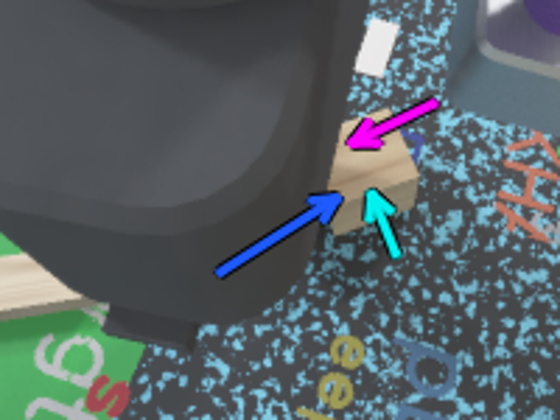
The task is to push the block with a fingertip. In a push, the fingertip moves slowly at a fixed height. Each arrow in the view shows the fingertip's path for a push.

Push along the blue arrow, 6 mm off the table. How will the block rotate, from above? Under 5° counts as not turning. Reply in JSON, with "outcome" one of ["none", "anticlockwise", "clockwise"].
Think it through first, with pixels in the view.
The push goes from [220, 272] to [336, 198].
In the view, it goes mostly right.
The center of mass is at [361, 172]. Projected to the push's height, it's at [361, 182].
The push's line passes through the center of mass.
Pushing right, through the center of mass, slides it with almost no turn.
Answer: {"outcome": "none"}
